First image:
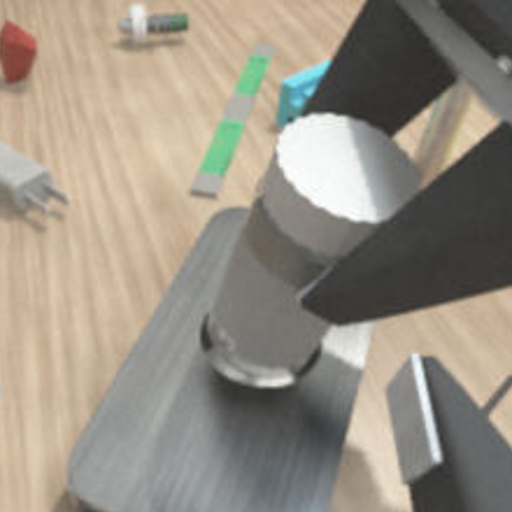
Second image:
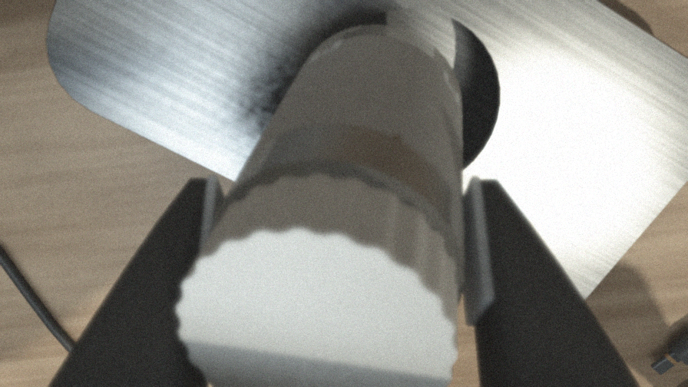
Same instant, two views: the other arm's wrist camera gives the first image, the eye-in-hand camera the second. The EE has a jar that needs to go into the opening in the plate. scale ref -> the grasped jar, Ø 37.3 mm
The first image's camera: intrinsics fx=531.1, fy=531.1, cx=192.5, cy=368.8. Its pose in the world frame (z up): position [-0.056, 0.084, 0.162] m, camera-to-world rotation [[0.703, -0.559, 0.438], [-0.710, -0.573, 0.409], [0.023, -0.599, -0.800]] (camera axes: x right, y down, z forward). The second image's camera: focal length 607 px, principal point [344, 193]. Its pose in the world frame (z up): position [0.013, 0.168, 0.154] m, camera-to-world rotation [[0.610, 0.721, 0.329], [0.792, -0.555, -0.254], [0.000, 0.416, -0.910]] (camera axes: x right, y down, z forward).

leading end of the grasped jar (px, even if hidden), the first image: [259, 334]
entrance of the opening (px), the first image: [260, 336]
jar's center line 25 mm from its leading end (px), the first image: [282, 291]
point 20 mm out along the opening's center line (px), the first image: [268, 299]
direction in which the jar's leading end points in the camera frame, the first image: [-0.18, 0.47, 0.86]
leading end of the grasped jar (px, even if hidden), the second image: [377, 103]
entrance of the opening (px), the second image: [406, 105]
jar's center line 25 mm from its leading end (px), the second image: [363, 156]
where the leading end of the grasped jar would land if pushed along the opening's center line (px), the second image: [375, 91]
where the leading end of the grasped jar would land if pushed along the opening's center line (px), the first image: [255, 353]

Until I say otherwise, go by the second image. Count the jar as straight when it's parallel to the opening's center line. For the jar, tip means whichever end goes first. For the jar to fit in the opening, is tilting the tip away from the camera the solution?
Yes

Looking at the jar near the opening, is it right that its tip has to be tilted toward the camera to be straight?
No

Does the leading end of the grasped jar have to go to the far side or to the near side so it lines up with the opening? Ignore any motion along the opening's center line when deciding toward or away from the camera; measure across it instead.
far side

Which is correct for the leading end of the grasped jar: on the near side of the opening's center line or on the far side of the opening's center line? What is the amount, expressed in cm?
near side, 0.55 cm

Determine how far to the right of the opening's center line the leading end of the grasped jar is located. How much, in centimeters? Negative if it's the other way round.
-0.63

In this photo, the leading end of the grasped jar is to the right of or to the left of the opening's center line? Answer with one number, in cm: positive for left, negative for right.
0.63

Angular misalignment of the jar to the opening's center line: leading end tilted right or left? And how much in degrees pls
right, 11°

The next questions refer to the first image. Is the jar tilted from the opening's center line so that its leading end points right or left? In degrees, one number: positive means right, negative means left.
-10

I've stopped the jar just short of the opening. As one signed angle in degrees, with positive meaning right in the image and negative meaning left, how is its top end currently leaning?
10°

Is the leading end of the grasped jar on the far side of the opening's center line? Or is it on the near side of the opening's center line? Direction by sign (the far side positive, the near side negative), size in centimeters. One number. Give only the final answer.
-0.84

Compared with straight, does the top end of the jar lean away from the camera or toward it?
toward

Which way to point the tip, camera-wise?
Toward the camera.
